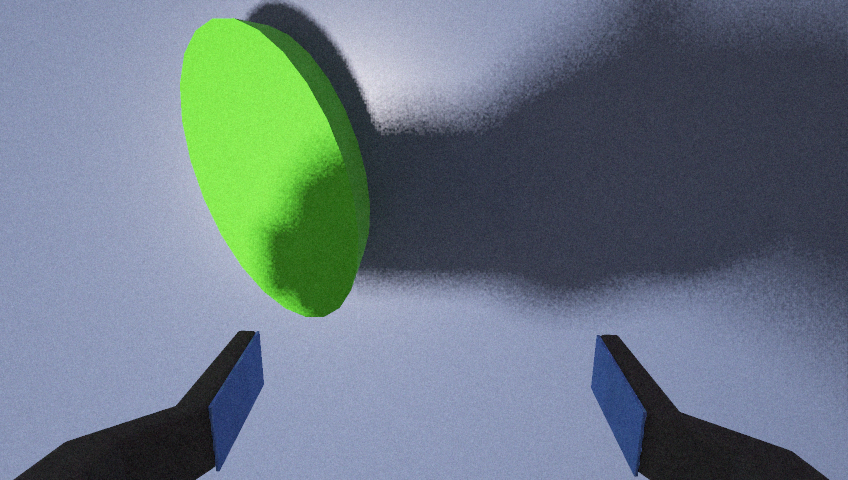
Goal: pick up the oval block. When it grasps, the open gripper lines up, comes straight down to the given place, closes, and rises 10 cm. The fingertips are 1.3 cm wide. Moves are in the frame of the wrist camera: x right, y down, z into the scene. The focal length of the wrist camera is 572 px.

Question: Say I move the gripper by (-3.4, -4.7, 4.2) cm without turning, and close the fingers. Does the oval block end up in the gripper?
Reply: Yes

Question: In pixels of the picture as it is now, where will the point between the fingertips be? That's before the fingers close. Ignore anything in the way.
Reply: (311, 171)

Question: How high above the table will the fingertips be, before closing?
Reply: 1.0 cm

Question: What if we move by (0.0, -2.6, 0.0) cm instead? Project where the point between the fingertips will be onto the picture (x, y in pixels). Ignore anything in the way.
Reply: (427, 243)

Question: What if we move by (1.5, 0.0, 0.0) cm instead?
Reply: (496, 359)
